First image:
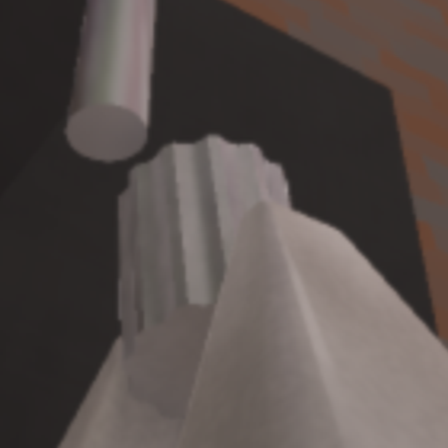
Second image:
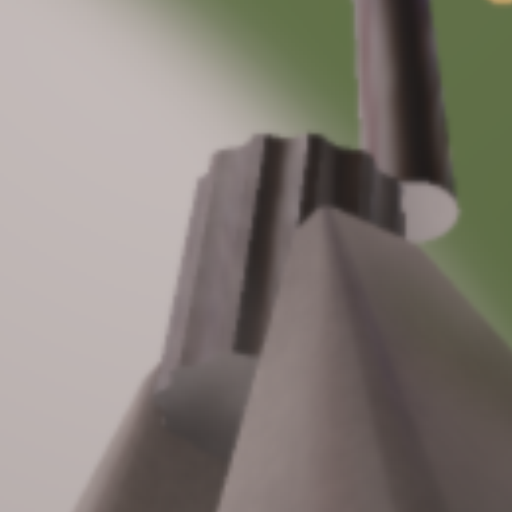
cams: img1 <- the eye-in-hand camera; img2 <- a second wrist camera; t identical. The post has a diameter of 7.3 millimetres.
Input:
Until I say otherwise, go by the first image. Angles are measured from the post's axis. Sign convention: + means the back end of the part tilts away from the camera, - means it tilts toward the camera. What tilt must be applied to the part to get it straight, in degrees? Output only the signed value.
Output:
+3.3
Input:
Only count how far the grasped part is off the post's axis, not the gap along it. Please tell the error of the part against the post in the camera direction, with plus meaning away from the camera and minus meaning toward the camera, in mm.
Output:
+4.7 mm
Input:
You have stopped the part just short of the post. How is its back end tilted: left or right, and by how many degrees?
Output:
Right, 5.2°
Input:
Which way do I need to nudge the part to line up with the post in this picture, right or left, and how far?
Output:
Left, 9.1 mm
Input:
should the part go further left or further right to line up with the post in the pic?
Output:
further left
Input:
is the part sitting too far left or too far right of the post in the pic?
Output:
too far right
